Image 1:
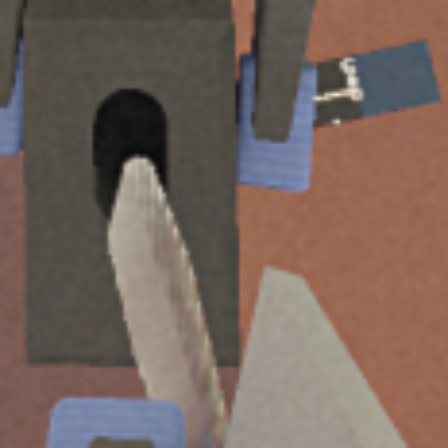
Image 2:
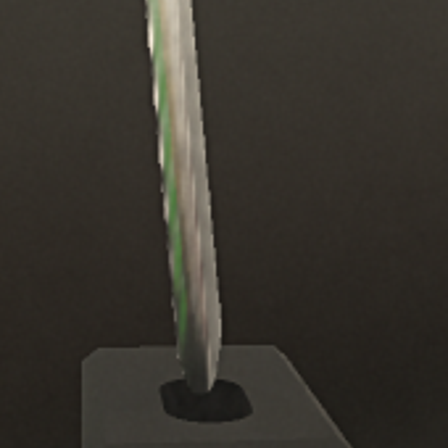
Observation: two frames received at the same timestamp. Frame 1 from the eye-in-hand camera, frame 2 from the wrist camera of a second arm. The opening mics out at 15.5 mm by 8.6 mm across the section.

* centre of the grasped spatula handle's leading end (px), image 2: [203, 381]
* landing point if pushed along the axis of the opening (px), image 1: [128, 195]
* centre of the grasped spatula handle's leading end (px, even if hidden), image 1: [128, 197]
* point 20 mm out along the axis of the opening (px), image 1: [128, 225]
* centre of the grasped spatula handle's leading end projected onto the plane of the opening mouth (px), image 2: [204, 387]
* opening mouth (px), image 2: [204, 398]

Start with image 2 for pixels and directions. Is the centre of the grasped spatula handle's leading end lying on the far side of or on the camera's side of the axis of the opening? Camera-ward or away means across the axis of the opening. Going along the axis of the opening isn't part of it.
far side
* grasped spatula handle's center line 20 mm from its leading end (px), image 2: [185, 185]
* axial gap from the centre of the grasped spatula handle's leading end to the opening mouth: 0.6 mm

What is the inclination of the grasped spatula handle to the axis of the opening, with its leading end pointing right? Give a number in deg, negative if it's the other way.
4

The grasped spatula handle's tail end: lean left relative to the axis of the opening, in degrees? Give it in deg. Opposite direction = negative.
4
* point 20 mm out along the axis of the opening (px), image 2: [201, 190]

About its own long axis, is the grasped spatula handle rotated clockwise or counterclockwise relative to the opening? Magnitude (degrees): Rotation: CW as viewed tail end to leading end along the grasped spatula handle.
16 degrees clockwise

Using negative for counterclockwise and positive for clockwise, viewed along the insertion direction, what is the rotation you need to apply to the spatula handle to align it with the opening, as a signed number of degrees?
-16°
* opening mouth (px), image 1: [131, 158]
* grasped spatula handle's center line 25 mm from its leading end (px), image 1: [146, 256]

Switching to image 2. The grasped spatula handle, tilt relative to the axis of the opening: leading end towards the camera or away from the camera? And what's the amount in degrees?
8 degrees away

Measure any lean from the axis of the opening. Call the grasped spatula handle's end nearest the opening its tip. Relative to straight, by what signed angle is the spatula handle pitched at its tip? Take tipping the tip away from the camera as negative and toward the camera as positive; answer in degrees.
-8°

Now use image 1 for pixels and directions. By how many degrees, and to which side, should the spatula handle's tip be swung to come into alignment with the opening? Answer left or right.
5 degrees, right
